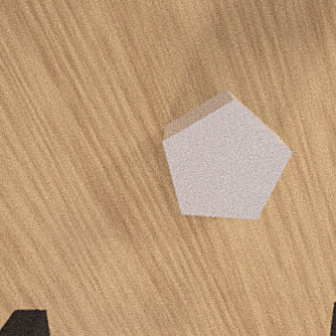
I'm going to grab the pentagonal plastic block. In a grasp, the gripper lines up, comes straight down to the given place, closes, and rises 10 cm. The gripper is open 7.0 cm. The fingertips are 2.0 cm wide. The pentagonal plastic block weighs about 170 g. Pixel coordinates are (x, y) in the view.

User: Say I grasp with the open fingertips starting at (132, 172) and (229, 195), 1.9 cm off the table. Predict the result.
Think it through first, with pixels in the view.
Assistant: Way in: a finger hits the pentagonal plastic block at (239, 198).
Answer: A finger hits the pentagonal plastic block on the way in.
